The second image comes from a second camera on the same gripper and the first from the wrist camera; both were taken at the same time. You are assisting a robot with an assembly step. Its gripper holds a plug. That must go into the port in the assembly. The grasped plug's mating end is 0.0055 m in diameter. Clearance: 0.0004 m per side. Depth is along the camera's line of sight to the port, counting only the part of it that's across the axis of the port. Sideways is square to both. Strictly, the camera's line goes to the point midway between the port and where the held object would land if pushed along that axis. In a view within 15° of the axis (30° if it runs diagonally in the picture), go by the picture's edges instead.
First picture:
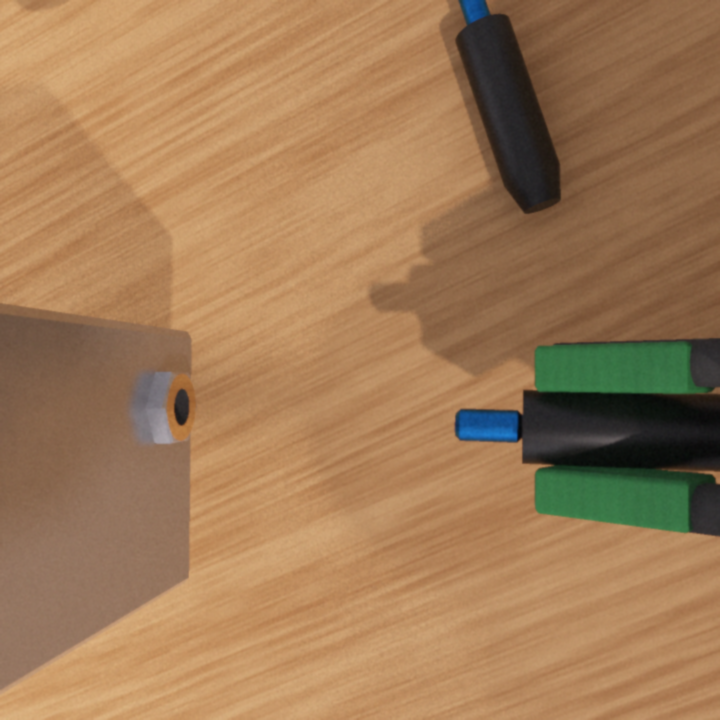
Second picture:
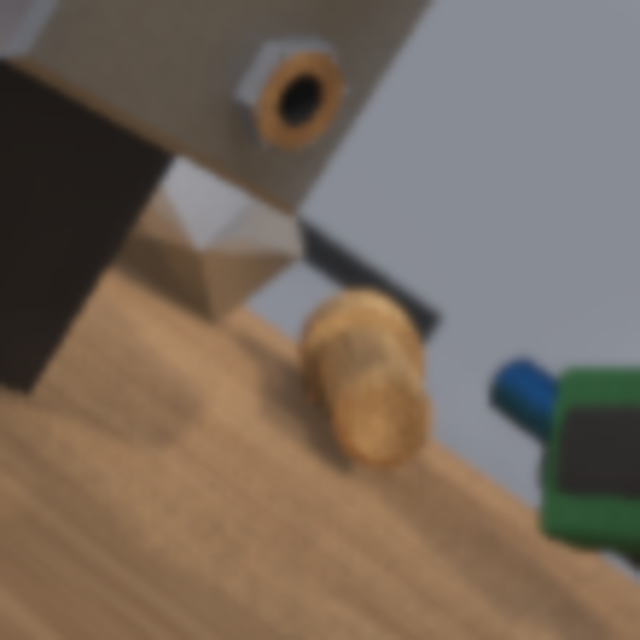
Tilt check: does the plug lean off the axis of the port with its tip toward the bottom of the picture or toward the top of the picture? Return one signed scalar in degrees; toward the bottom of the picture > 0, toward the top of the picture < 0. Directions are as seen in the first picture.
-1
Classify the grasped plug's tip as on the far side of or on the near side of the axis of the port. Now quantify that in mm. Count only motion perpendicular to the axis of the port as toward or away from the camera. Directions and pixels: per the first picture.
11.1 mm to the far side
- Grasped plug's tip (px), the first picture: x=455, y=424
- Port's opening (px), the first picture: x=181, y=407
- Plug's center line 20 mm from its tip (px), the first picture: x=578, y=428
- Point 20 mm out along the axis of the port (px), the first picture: x=298, y=408
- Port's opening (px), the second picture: x=300, y=100
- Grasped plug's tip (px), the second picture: x=506, y=379
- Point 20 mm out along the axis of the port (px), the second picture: x=417, y=174
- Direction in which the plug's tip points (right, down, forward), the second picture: [-0.54, -0.47, 0.70]
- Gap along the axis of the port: 44.4 mm
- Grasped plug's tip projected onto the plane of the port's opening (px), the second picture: x=229, y=177
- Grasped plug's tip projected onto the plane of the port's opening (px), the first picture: x=207, y=420
